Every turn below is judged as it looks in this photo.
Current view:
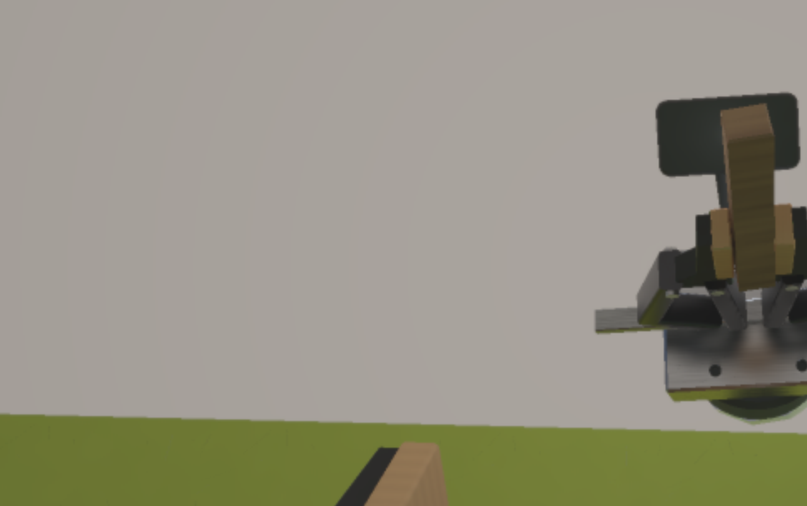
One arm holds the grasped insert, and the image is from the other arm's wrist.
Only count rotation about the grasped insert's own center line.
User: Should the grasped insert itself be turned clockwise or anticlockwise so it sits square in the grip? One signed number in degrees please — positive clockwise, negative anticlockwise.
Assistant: 6
